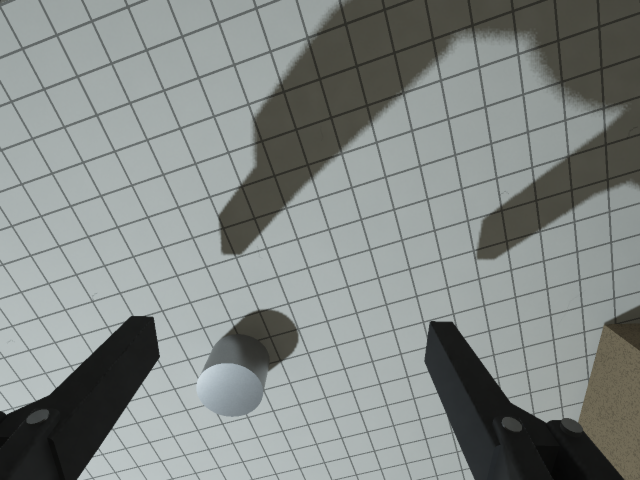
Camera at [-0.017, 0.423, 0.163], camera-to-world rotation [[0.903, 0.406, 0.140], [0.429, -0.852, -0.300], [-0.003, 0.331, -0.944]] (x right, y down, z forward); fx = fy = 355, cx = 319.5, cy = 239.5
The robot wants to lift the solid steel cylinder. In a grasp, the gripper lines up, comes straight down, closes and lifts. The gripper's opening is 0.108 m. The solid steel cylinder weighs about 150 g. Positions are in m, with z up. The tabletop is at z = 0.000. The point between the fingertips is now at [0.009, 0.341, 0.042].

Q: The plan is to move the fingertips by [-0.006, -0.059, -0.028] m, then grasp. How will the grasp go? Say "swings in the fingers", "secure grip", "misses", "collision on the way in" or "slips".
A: secure grip

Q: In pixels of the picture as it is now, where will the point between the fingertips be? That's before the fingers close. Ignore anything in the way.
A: [240, 389]
